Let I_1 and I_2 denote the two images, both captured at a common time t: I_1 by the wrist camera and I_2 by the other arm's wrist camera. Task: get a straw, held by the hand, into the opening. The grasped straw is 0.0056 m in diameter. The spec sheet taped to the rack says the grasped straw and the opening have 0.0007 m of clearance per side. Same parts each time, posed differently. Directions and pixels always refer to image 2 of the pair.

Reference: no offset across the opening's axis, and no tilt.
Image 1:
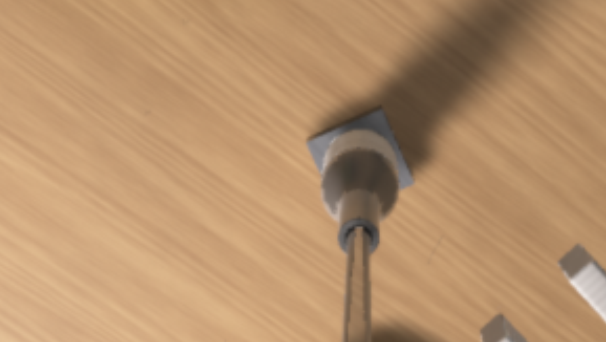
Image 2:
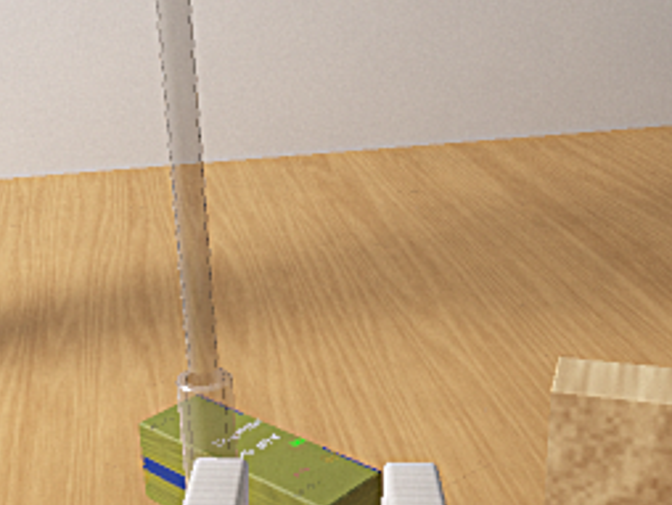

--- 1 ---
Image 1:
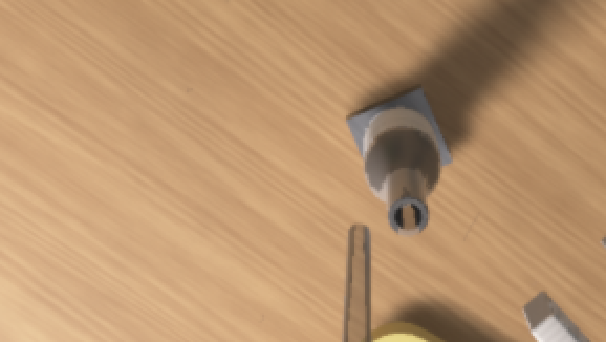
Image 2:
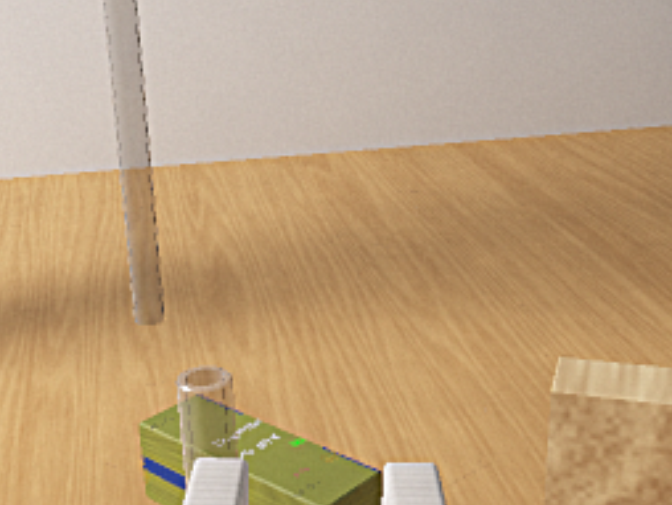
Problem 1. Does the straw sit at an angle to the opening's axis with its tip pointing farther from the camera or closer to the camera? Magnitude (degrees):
0°
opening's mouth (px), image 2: [204, 377]
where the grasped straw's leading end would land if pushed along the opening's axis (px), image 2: [154, 362]
